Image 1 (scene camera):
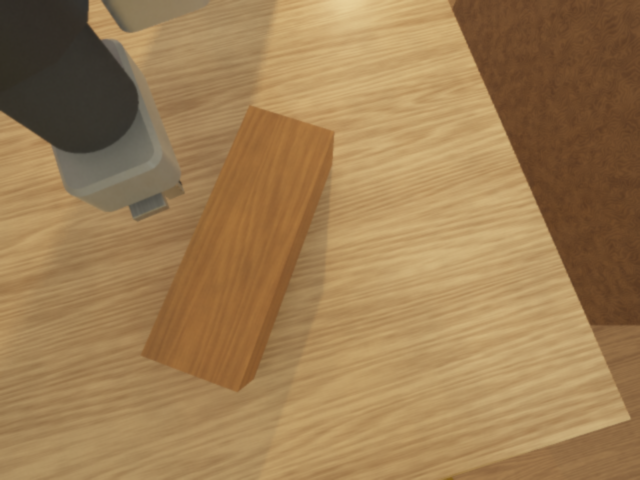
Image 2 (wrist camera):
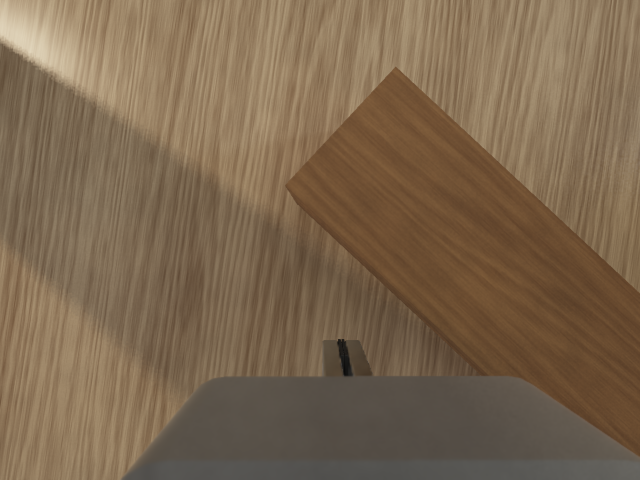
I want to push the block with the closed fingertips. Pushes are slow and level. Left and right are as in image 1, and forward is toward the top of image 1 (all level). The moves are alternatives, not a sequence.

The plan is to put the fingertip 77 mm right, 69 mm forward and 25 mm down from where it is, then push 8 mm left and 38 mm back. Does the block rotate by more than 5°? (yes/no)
no

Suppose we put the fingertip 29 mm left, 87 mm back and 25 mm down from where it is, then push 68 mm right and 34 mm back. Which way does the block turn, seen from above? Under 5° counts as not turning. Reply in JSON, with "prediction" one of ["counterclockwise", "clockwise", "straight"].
{"prediction": "counterclockwise"}

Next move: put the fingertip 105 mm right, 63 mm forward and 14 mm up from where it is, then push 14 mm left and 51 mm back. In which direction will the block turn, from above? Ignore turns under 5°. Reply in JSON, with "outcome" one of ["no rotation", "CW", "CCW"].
{"outcome": "no rotation"}

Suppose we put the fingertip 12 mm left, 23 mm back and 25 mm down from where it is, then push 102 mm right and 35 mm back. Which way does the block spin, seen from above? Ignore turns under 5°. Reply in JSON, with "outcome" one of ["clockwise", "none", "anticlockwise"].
{"outcome": "anticlockwise"}

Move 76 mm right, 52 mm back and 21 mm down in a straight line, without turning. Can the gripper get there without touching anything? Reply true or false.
false

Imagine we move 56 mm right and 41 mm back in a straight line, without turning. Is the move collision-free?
No
